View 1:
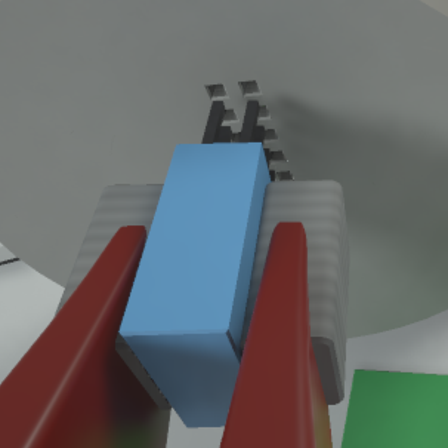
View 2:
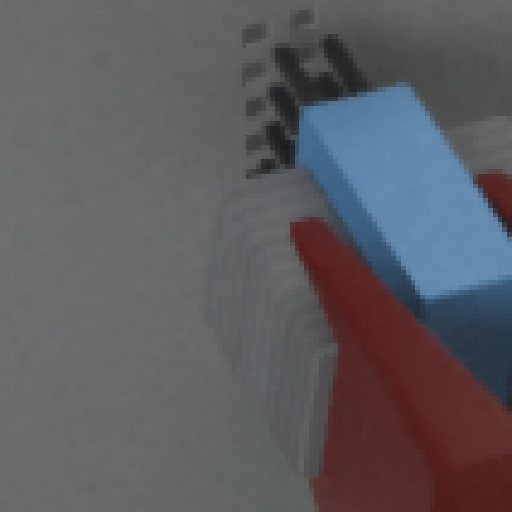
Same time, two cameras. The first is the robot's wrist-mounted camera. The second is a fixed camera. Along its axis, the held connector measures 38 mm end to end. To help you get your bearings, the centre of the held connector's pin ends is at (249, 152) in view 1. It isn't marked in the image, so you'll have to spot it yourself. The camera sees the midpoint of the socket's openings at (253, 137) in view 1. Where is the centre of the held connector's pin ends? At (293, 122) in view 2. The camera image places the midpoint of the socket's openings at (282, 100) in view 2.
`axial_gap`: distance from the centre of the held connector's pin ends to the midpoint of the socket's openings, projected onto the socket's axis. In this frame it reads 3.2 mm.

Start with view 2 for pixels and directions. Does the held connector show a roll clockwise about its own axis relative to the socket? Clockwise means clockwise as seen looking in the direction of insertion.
yes

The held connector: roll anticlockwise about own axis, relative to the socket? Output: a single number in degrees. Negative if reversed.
-6

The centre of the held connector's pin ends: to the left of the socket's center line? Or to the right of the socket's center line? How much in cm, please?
left, 0.02 cm
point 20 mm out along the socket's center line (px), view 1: (233, 238)
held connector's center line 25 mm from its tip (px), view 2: (402, 292)
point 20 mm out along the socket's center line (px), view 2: (368, 234)
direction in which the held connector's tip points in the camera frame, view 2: [-0.45, -0.66, 0.59]
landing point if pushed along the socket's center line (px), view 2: (280, 101)
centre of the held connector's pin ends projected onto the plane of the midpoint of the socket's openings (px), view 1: (252, 138)
